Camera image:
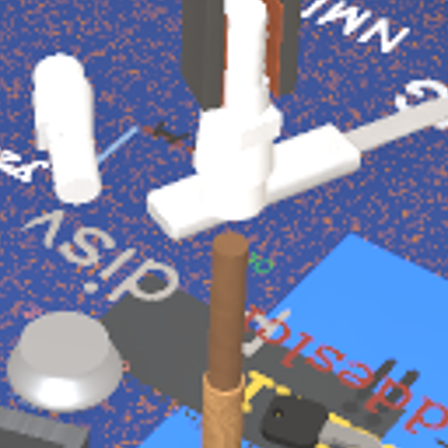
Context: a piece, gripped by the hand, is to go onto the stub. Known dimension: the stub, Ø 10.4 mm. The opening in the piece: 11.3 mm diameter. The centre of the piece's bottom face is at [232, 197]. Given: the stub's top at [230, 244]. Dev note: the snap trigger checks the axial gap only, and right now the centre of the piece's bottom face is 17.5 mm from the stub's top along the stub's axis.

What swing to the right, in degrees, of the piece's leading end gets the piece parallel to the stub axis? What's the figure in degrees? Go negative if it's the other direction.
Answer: 0
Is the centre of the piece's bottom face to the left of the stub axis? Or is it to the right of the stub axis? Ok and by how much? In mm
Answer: 0.0 mm
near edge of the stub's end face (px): [230, 256]
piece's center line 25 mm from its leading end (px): [235, 129]
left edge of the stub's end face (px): [212, 243]
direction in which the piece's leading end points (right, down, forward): [-0.01, 0.84, 0.54]
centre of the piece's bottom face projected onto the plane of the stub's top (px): [230, 244]
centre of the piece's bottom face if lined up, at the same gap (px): [232, 197]
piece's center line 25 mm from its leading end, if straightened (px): [235, 129]
